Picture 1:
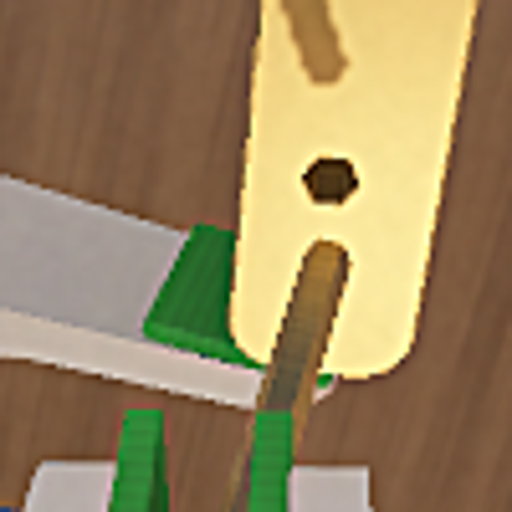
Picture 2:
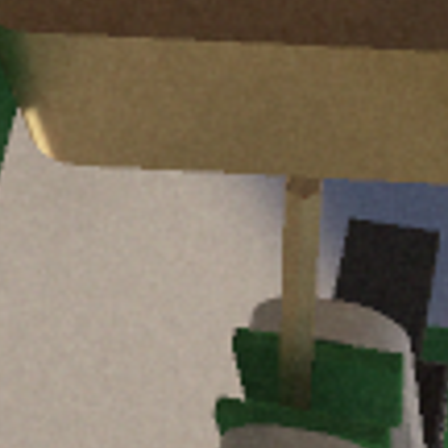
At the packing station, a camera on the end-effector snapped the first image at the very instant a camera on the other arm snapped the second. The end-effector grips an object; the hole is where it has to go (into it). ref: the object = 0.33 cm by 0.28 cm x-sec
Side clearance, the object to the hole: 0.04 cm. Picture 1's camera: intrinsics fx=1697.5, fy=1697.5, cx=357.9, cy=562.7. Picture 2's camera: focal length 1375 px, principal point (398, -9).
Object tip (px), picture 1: (328, 256)
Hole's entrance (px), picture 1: (330, 181)
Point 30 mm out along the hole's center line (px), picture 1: (322, 443)
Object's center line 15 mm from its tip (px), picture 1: (283, 399)
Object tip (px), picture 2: (303, 180)
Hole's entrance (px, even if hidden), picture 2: (277, 97)
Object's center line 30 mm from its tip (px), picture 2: (295, 380)
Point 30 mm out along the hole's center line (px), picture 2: (300, 280)
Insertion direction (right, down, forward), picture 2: [0.00, -0.60, -0.80]
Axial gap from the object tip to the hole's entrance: 11.8 mm
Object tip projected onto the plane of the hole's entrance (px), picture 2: (294, 99)
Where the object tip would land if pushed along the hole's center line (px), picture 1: (331, 166)
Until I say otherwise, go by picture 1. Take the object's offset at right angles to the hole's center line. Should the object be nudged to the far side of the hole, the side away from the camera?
Yes
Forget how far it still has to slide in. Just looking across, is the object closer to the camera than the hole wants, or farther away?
closer
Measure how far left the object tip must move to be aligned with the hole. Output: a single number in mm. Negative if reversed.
0.0
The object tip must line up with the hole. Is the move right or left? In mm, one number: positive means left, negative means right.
0.0
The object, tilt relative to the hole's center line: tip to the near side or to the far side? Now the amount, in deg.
Near side, 3°
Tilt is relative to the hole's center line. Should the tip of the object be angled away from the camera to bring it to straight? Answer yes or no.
yes
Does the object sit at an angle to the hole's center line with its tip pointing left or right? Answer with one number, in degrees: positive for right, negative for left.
9
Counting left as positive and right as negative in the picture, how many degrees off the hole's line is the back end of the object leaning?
9°
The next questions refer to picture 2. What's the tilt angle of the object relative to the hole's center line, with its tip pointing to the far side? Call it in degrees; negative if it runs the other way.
8
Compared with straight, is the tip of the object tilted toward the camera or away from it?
The tip is tilted 8° away from the camera.
